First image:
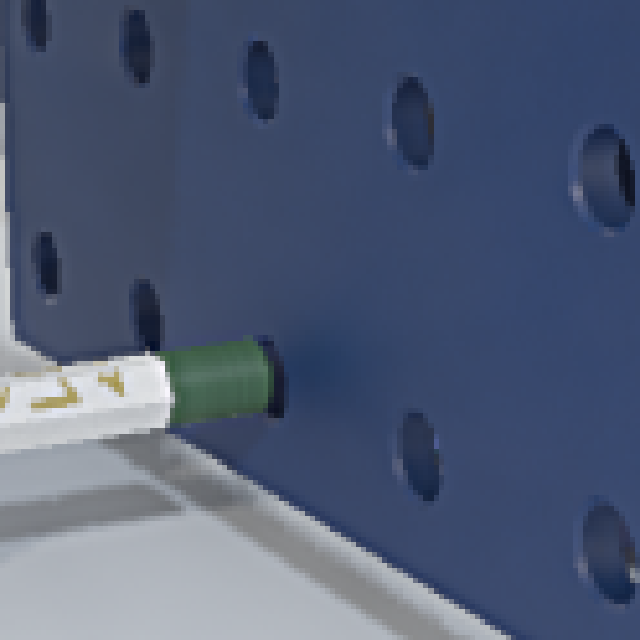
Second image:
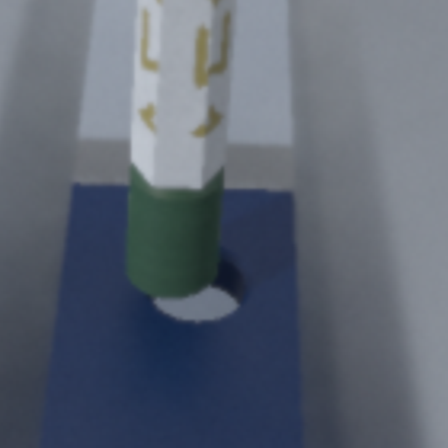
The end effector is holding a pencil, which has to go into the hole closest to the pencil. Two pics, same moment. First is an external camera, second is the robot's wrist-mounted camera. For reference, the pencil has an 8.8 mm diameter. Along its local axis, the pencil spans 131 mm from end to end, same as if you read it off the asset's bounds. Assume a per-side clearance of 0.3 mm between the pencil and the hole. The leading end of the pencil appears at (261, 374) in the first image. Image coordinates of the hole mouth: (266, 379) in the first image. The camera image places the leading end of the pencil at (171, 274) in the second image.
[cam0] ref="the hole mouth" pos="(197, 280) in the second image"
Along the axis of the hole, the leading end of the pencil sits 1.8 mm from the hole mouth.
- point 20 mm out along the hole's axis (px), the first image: (109, 402)
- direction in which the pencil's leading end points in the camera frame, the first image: [0.95, -0.11, 0.30]
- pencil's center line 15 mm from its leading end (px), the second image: (178, 143)
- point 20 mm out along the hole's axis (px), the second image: (206, 107)
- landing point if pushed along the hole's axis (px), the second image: (170, 290)
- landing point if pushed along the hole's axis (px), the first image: (275, 372)
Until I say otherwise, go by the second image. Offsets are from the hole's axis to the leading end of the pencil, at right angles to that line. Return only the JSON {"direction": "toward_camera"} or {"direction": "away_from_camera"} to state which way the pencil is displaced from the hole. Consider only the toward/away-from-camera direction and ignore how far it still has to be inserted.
{"direction": "toward_camera"}
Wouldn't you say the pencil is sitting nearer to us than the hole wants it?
Yes
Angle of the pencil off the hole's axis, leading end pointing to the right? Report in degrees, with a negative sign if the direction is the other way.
-1
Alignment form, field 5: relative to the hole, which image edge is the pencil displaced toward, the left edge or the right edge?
Left edge
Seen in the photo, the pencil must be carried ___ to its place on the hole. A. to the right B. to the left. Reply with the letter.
A
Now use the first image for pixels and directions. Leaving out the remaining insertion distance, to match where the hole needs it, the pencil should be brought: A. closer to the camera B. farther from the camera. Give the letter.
B
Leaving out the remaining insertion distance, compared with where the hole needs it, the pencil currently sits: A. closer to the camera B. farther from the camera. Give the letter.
A
